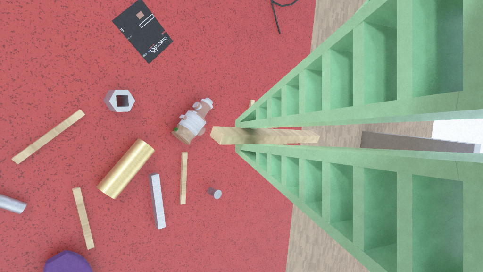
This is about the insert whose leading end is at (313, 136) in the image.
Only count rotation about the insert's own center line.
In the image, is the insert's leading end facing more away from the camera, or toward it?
away
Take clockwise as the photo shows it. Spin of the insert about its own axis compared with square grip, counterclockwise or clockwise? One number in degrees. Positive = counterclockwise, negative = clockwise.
-29
